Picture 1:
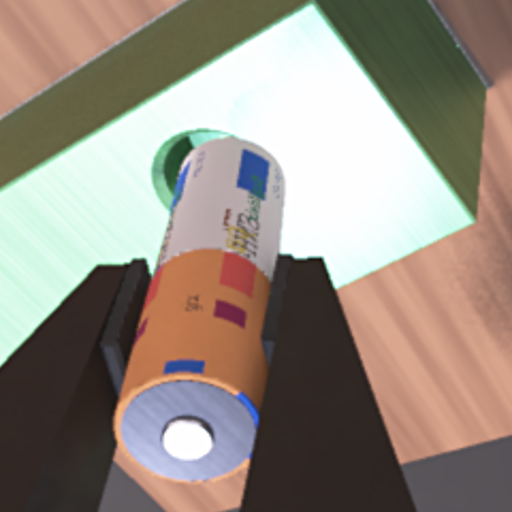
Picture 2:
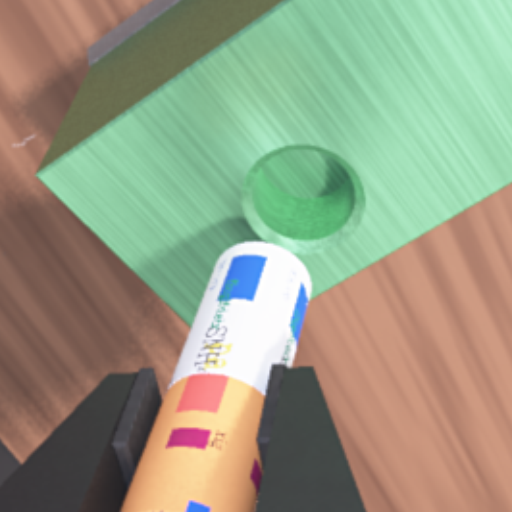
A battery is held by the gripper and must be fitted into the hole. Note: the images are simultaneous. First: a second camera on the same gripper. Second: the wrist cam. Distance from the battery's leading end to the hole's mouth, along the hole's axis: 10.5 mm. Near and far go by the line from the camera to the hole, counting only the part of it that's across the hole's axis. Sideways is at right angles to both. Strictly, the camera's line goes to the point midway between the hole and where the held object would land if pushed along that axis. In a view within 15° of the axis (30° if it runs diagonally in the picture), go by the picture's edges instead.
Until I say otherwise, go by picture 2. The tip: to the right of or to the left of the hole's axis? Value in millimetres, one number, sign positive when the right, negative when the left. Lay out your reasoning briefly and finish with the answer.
Tip at (263, 280), hole at (303, 201)
Gap along the axis ≈ 10.5 mm
Pushed straight in, it lands at (267, 243)
Its miss has a component of 32.2 px to the left
Scale that way ≈ 6.59 px/mm
Offset = 32.2 / 6.59 = 4.9 mm
=> -4.9
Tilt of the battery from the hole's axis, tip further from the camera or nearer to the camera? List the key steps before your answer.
Tip at (263, 280)
30 mm back along its center line: (216, 425)
If it were straight, that would be at (247, 413)
The difference has a component of 16.1 px further from the camera
At about 5.94 px/mm, that's 16.1 / 5.94 = 2.7 mm
Its back end leans asin(2.7 / 30) = 5° that way, so its tip points nearer to the camera
=> Nearer
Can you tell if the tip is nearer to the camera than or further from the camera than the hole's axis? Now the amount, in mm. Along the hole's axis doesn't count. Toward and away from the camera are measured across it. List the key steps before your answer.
Picture 2: tip at (263, 280), hole at (303, 201)
Picture 1: tip at (233, 182), hole at (213, 183)
Let g be the gap along the axis, d the offset away from picture 2's camera, and s the offset to the right in picture 2
s ≈ -4.9 mm
In picture 2 it looks 12.0 mm out along the axis: 0.49 g + 0.87 d + 0.03 s = 12.0
In picture 1 it looks -1.1 mm out along the axis: 0.59 g - 0.77 d + 0.23 s = -1.1
Solving: g = 10.5 mm, d = 8.0 mm
=> Further, 8.0 mm
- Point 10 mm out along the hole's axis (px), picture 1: (197, 222)
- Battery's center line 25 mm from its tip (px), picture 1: (215, 287)
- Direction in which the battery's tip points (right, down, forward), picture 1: [-0.08, -0.55, 0.83]
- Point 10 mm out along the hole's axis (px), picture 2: (301, 235)
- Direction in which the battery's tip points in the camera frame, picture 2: [0.07, -0.69, 0.72]
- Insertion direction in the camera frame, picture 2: [-0.07, -0.63, 0.77]
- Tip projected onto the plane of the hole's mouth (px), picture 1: (250, 143)
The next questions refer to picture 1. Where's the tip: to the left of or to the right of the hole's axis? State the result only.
Right
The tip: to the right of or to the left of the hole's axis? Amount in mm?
Right, 2.5 mm
